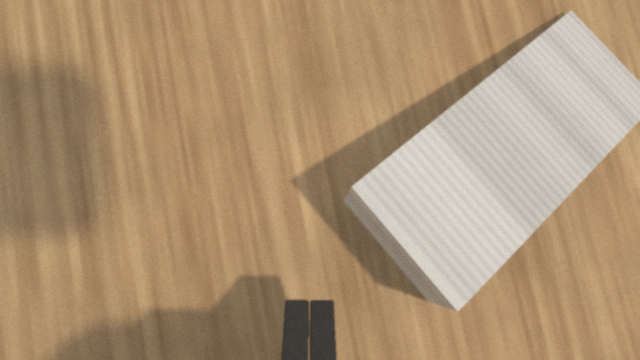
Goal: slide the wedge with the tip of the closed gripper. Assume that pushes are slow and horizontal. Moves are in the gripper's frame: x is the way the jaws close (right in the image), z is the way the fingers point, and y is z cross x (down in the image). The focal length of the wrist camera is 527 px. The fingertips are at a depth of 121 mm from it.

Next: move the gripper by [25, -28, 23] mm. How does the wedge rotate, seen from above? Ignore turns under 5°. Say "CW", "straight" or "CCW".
CW
